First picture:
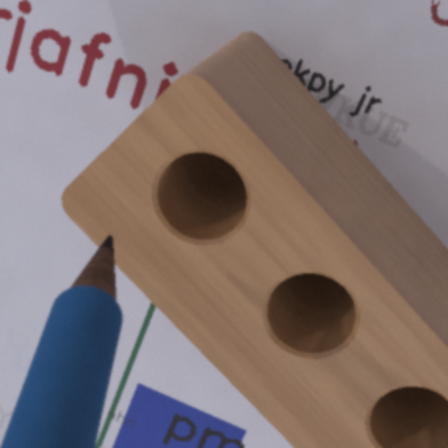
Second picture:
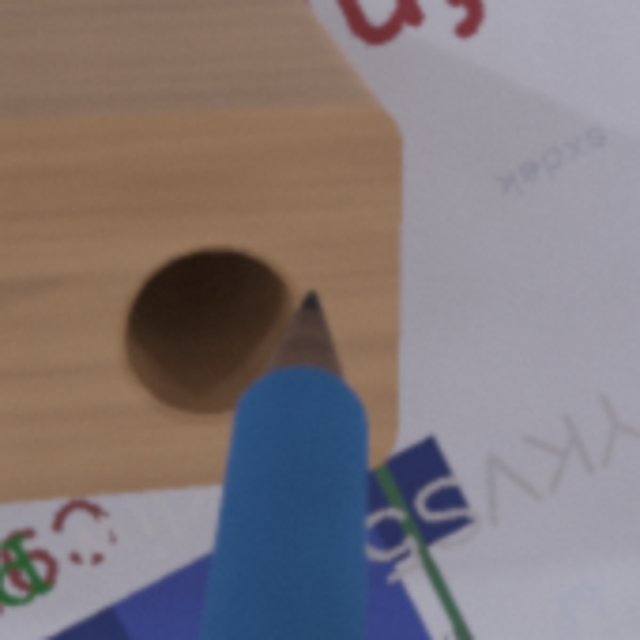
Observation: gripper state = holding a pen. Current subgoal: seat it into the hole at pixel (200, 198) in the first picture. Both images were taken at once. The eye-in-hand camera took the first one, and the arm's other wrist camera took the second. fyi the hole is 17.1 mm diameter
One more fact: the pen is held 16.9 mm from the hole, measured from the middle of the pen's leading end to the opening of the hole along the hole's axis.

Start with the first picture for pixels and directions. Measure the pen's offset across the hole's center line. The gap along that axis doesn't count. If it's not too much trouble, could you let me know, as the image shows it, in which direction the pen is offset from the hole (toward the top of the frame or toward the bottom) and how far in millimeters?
Toward the bottom of the frame, 2.3 mm
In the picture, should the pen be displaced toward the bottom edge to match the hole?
No
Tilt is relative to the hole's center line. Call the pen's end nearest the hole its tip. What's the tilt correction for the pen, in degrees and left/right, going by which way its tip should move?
10° right
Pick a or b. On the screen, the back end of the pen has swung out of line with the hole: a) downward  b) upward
a
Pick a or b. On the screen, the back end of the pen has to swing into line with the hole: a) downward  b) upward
b
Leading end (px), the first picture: x=110, y=237
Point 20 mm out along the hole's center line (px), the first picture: x=174, y=236
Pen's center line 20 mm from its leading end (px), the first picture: x=91, y=300
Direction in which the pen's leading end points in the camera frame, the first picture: [0.02, -0.50, 0.86]
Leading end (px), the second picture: x=311, y=296
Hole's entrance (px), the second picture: x=213, y=336
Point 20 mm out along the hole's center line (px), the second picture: x=242, y=425
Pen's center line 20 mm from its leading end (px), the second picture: x=302, y=402
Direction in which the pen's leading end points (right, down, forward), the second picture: [0.00, -0.25, 0.97]
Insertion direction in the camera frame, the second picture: [-0.20, -0.21, 0.96]
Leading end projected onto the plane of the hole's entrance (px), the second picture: x=281, y=231
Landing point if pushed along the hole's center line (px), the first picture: x=138, y=206
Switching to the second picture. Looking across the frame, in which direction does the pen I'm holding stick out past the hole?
To the right.
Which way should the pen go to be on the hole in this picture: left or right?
left
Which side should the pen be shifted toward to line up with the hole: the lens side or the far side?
the far side
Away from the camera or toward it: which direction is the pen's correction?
Away from the camera.
